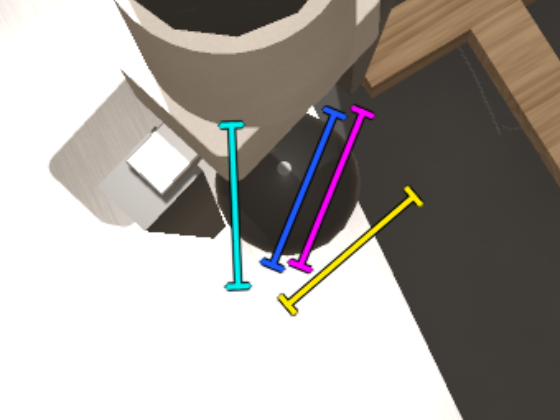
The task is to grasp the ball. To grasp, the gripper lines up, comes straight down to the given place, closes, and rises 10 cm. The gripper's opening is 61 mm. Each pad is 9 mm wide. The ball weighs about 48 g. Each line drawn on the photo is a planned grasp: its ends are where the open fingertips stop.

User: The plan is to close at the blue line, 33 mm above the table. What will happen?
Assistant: It's held firmly, and lifts cleanly.
